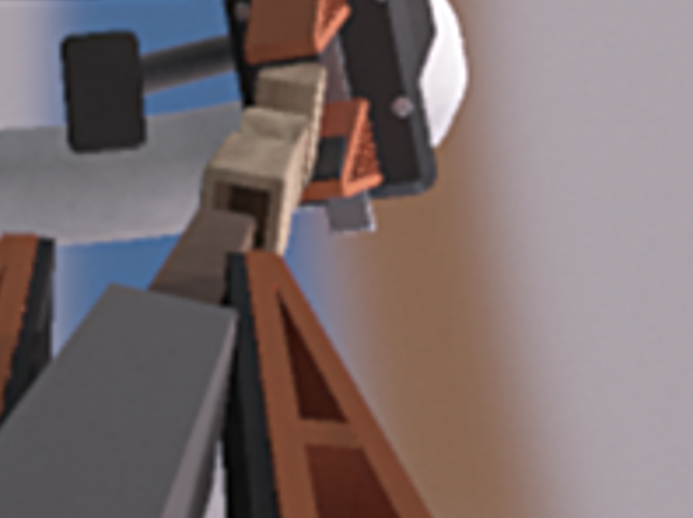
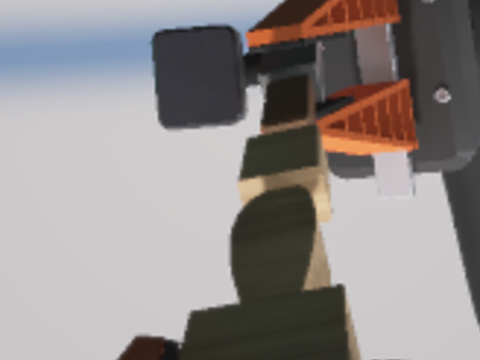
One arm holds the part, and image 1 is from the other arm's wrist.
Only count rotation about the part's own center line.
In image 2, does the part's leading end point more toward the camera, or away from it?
Away
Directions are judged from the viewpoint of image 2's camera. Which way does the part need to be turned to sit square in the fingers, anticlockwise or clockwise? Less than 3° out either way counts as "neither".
Clockwise
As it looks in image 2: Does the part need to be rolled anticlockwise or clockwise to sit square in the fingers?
Clockwise
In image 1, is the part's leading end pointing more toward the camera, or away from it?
Toward
